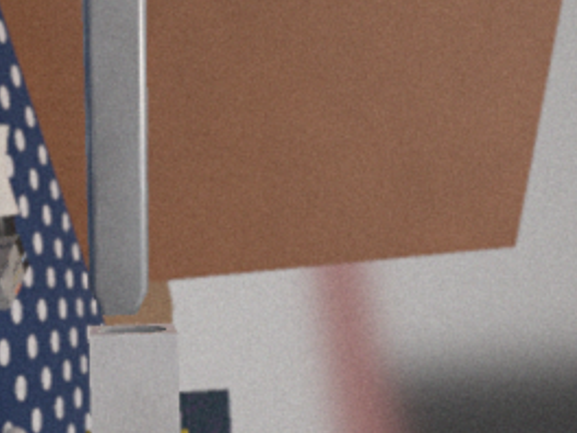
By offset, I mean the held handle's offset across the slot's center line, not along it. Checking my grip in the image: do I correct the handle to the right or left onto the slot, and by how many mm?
Right, 1.9 mm
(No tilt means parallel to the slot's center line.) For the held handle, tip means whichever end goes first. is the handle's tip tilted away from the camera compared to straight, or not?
yes
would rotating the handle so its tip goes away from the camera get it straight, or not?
no
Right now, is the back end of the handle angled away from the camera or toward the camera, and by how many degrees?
Toward the camera, 7 degrees
